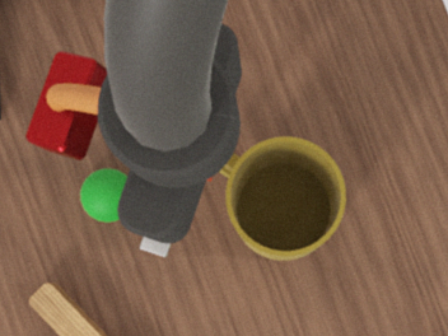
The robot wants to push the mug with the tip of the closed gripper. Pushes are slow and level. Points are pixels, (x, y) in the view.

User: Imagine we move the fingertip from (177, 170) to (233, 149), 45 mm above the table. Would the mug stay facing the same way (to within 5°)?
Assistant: No
